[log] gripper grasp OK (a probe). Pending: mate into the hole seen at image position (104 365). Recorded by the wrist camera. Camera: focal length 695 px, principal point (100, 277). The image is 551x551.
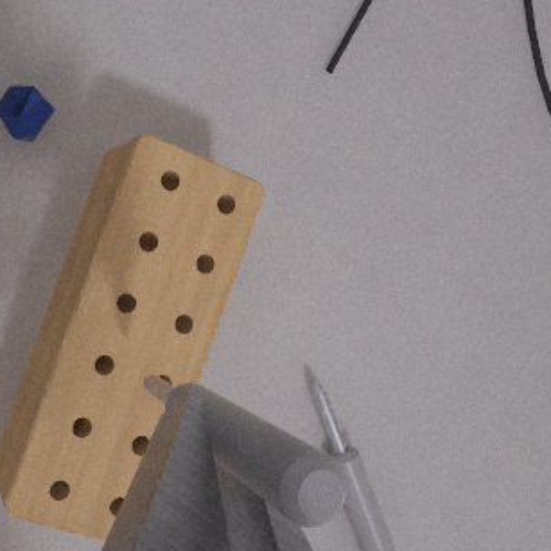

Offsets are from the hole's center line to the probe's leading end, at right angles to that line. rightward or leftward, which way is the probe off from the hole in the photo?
rightward

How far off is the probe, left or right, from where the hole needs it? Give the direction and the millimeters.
7.3 mm right

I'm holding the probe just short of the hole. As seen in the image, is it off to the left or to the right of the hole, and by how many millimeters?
To the right, 7.3 mm

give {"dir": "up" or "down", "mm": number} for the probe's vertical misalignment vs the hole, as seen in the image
{"dir": "down", "mm": 1.5}
